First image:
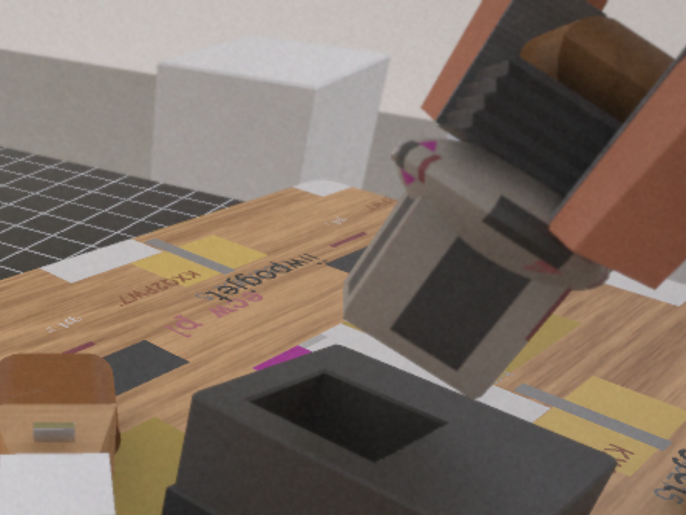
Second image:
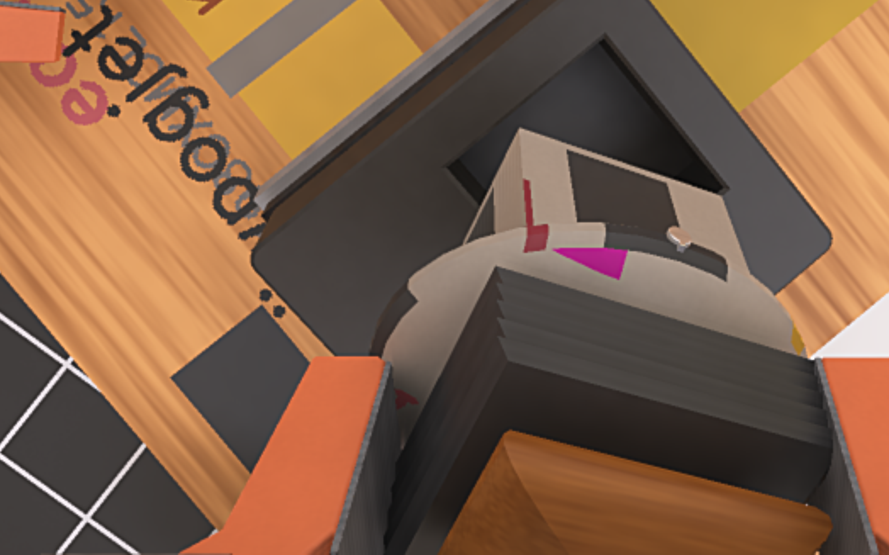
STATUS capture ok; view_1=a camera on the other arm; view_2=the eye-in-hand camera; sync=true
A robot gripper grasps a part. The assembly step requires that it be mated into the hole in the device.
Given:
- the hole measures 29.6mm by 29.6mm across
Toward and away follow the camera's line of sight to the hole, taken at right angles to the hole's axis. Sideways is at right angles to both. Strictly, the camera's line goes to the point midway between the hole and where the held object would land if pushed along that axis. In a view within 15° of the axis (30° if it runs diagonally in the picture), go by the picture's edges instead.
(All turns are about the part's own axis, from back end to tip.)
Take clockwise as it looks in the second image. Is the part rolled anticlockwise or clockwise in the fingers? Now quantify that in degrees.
25° clockwise
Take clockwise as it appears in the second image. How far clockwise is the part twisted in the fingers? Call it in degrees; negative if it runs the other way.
+25
